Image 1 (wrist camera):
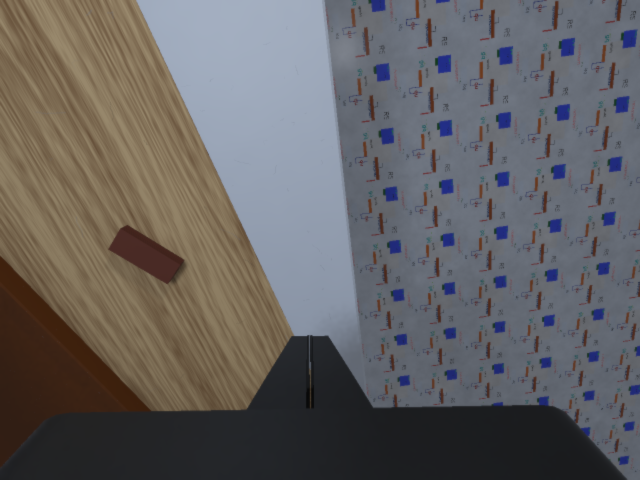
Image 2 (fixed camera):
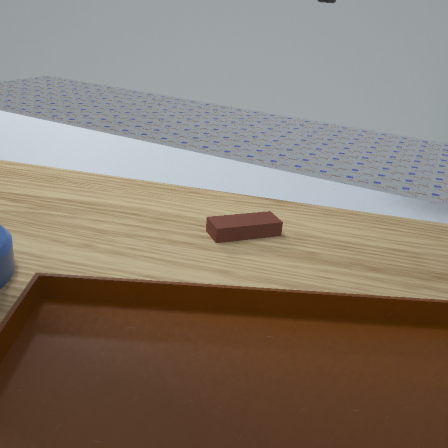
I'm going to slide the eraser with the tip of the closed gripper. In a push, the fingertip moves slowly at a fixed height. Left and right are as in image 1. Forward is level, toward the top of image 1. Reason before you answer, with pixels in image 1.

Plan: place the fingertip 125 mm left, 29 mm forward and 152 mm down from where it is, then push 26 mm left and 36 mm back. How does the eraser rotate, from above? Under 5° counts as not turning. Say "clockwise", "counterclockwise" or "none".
Center of mass: (147, 254)
Path: (144, 200) to (117, 246)
Looking along the push, its line passes 22 mm right of the center of mass.
Pushing on the right turns it counterclockwise.
Answer: counterclockwise
